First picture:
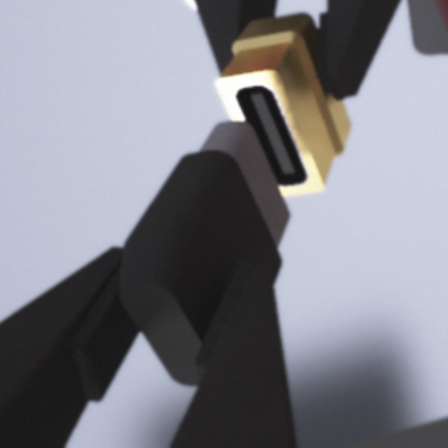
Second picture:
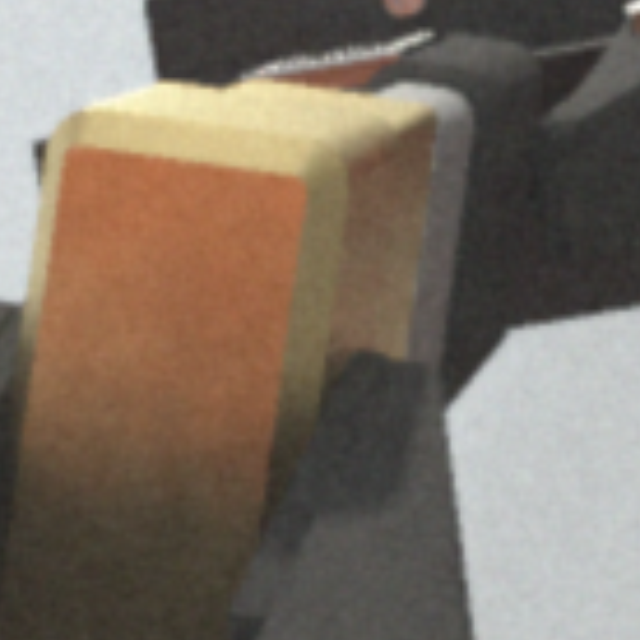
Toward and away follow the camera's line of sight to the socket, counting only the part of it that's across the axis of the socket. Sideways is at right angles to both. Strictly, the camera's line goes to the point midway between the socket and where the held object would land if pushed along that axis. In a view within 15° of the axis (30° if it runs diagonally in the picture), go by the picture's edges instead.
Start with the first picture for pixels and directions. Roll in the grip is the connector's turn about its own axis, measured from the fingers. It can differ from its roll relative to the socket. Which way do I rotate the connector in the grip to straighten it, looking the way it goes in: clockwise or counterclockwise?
clockwise
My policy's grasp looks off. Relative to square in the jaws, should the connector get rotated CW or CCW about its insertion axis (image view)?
CW
